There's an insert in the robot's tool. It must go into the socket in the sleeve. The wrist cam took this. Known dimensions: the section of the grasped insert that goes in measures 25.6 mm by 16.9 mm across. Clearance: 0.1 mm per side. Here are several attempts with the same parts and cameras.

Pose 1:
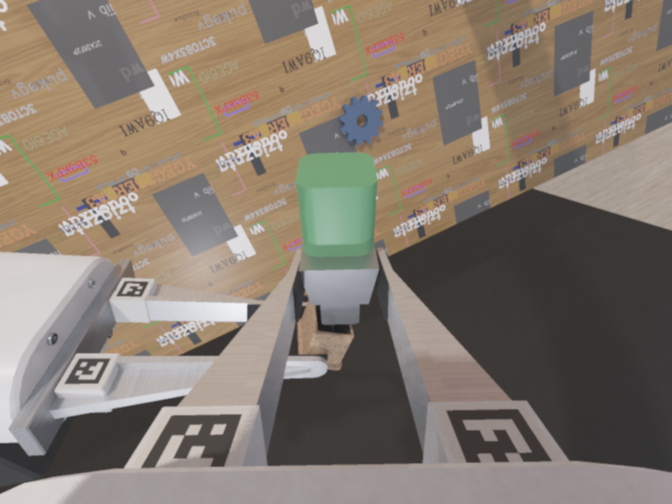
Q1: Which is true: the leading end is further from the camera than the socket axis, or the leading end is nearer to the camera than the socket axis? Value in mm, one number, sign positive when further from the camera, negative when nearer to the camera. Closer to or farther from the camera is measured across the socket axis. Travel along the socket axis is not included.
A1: -3
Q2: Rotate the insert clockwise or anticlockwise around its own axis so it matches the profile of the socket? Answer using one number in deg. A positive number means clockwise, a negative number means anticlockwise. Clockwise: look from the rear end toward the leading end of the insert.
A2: -7
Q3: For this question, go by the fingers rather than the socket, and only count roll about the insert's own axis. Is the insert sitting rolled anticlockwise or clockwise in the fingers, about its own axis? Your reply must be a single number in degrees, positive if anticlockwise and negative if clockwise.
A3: 0
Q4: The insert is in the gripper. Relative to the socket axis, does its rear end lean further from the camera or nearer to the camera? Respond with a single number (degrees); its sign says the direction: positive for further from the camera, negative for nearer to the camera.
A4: -10

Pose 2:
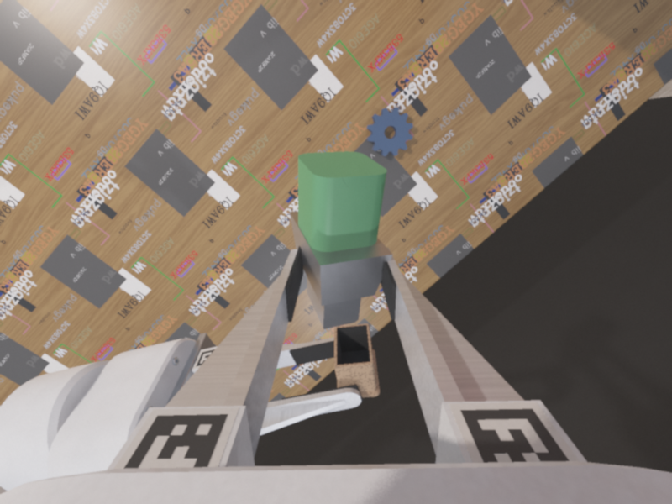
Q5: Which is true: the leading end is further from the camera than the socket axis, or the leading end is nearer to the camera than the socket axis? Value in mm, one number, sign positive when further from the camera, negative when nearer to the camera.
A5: -4
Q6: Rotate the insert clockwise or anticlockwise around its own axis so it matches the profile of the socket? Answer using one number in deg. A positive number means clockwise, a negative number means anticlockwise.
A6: 21
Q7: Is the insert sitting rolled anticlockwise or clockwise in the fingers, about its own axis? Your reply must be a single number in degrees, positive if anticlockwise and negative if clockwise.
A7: 20

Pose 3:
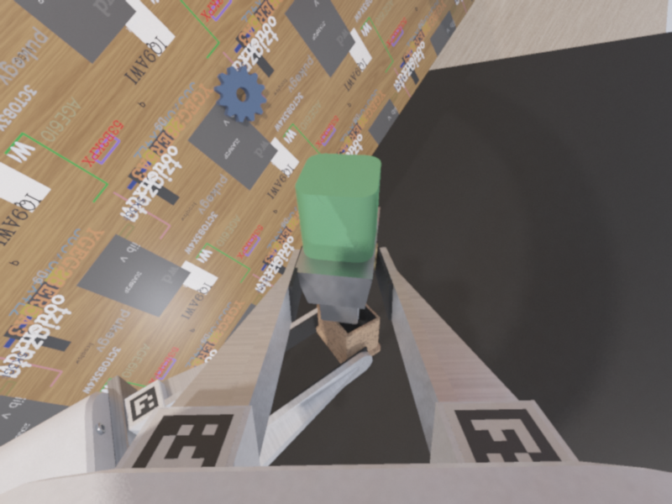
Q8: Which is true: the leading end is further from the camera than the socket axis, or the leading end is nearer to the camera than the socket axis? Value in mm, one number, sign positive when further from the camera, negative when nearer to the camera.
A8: 1
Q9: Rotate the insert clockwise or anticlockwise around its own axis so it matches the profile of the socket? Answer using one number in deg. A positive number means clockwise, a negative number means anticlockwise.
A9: -42
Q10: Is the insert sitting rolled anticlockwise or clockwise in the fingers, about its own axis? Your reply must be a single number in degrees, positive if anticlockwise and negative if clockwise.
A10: -10
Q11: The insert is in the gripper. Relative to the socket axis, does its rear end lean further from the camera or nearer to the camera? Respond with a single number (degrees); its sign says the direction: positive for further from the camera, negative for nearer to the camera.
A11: -4

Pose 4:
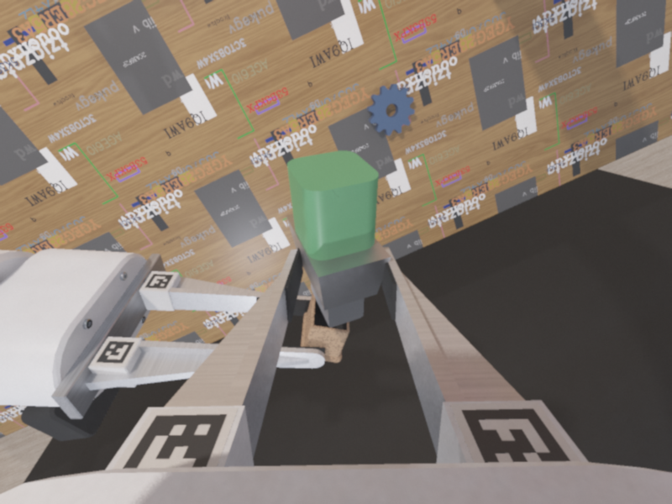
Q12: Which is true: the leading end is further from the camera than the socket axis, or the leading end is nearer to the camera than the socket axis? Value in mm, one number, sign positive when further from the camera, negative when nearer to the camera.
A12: -9
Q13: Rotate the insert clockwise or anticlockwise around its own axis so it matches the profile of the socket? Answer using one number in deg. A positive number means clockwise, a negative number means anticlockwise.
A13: 21
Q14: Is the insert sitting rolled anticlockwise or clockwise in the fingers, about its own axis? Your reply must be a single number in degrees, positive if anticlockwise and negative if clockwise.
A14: 21
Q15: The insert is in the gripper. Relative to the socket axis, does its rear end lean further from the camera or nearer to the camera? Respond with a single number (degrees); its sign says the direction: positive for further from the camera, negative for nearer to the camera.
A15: -4

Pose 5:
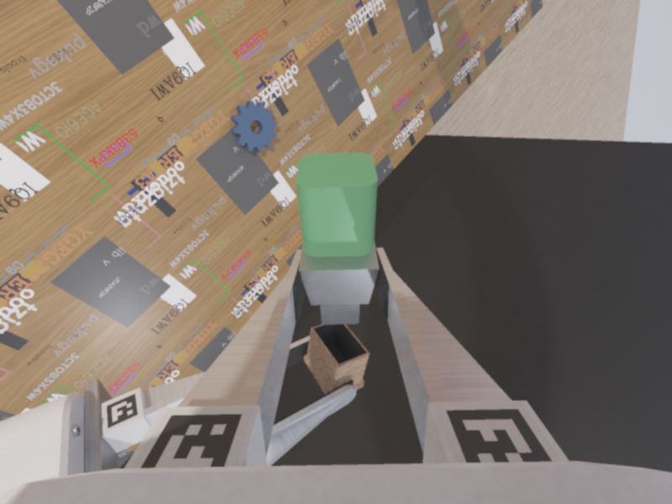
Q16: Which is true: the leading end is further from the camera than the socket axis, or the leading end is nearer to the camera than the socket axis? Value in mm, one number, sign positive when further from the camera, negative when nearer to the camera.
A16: 0
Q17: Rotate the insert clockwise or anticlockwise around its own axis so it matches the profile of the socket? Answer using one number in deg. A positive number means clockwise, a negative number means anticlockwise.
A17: -31
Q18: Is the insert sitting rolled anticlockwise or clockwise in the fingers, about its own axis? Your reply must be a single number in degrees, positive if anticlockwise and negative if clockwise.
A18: 0
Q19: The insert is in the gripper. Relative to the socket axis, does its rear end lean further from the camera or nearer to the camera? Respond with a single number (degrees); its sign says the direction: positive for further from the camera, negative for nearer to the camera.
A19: -8

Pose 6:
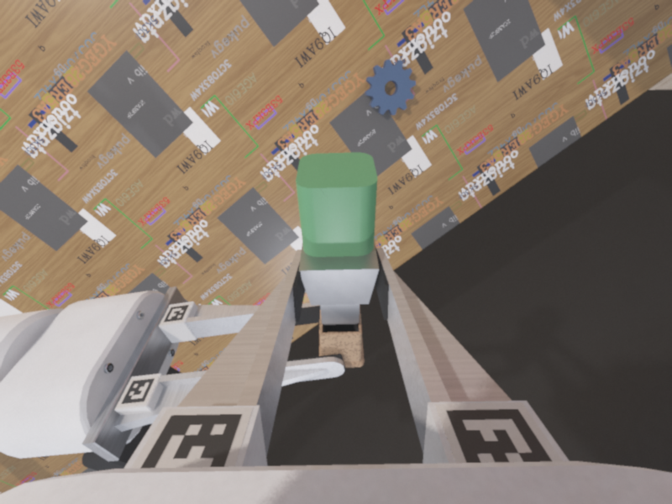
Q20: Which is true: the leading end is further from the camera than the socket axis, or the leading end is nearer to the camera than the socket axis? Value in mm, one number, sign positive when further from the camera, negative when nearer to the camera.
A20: 0
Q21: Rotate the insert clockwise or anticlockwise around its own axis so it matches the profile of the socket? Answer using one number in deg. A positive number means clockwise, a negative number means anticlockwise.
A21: 0
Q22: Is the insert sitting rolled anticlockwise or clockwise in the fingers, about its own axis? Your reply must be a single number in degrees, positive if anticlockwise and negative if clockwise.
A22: 0
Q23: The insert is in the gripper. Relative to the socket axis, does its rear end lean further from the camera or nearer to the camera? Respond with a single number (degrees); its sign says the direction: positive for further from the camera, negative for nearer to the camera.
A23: 0

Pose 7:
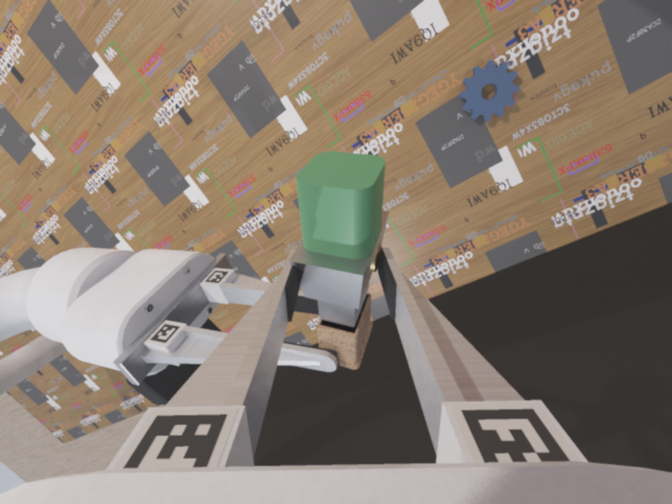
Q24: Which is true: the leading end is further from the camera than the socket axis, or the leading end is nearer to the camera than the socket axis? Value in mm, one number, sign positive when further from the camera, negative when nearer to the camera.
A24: 0
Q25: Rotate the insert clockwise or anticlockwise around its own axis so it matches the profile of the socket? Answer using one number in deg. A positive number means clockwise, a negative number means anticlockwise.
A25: 0
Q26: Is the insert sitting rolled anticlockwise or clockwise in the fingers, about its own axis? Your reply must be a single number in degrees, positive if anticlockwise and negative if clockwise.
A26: -19
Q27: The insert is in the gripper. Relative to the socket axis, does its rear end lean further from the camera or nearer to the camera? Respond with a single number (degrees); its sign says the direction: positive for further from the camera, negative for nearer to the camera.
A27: 0

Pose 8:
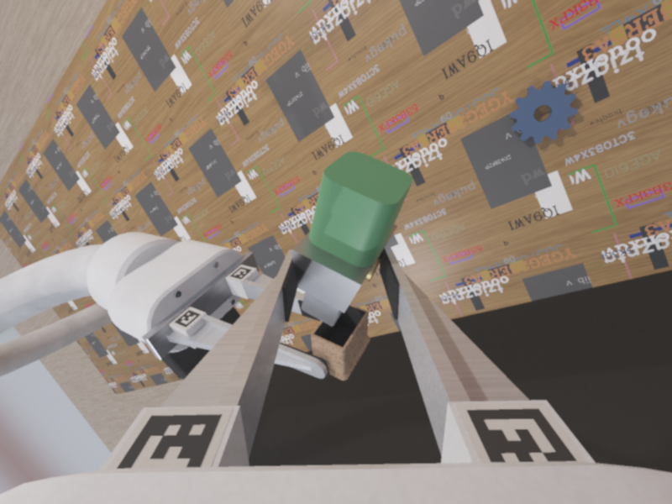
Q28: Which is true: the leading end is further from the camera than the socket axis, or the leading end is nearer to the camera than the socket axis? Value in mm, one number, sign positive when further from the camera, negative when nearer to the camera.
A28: -1
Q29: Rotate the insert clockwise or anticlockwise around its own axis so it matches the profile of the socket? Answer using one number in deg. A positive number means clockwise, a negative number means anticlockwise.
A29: 4
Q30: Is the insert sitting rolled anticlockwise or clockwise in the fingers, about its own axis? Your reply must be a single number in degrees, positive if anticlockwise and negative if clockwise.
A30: -26
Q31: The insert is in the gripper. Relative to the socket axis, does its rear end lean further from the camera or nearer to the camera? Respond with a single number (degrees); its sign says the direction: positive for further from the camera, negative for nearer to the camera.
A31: -4
